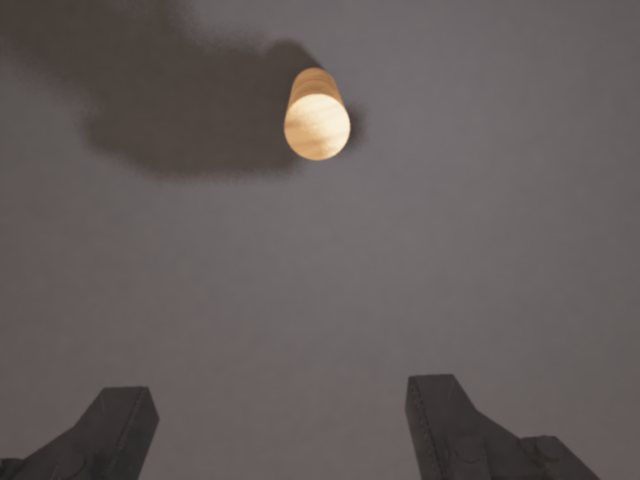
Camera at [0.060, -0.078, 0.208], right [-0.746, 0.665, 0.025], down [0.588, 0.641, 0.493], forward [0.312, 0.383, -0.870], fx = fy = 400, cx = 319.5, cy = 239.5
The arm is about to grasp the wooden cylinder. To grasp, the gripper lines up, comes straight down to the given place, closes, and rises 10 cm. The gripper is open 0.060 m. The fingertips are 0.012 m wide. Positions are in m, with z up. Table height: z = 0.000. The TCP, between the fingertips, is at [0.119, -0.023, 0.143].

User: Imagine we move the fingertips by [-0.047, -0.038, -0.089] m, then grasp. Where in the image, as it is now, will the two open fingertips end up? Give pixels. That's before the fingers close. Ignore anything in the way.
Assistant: [231, 80] and [398, 74]

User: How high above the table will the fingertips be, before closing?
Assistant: 0.055 m

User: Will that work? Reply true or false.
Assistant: false

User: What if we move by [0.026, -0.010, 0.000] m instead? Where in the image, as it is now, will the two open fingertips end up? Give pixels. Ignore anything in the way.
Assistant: [56, 431] and [298, 421]

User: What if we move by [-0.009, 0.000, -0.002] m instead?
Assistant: [182, 375] and [436, 365]

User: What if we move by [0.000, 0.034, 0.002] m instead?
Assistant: [258, 471] and [482, 462]

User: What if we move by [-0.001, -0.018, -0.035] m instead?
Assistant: [147, 272] and [350, 264]
